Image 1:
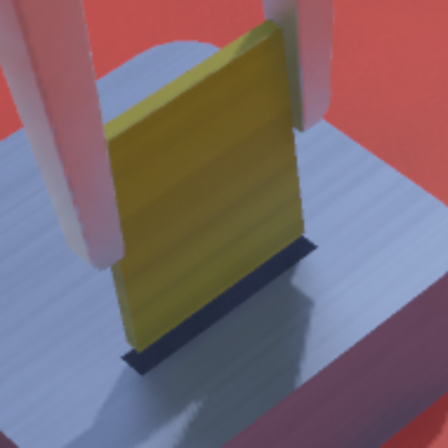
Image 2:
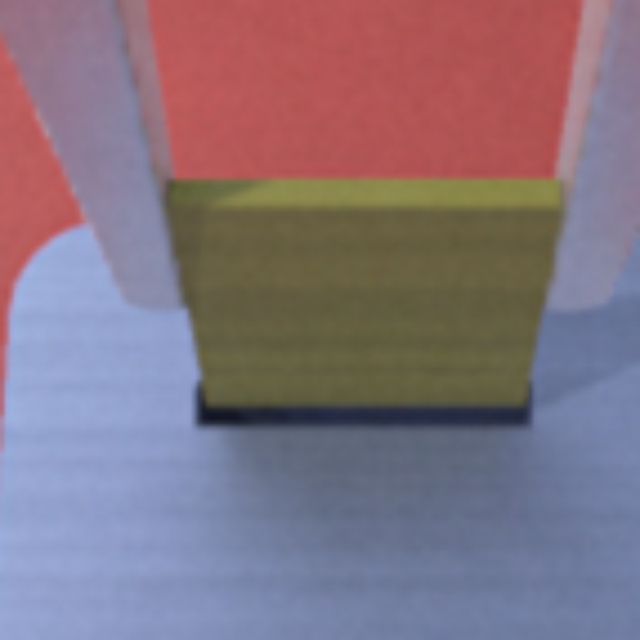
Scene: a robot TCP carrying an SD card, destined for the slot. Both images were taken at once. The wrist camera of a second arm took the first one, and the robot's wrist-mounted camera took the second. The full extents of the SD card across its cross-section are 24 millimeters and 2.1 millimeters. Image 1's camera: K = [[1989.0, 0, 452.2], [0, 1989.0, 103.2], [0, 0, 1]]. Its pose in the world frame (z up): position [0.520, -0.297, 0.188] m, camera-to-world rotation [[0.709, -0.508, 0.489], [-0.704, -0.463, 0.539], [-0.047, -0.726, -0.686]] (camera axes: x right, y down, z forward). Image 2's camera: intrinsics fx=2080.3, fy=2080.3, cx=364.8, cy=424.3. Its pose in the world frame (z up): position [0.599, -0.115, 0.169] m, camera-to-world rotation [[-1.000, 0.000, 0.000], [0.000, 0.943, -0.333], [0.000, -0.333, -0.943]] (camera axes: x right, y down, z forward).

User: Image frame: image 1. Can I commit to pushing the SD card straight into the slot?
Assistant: Yes. It's lined up and straight, so push it straight in.
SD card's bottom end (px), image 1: [218, 287]
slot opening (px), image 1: [221, 301]
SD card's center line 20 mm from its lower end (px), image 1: [198, 163]
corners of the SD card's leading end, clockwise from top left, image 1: [127, 343], [292, 224], [305, 233], [139, 354]
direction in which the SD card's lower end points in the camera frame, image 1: [0.02, 0.71, 0.70]
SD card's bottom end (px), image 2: [365, 392]
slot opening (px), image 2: [363, 404]
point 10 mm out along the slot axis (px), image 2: [363, 356]
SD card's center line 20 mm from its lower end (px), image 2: [365, 277]
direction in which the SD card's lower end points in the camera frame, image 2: [0.00, 0.37, 0.93]
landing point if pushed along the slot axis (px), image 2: [365, 403]
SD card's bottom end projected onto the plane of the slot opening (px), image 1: [221, 301]

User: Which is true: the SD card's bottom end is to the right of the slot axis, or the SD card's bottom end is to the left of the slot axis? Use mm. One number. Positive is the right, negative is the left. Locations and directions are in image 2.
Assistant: +0.1
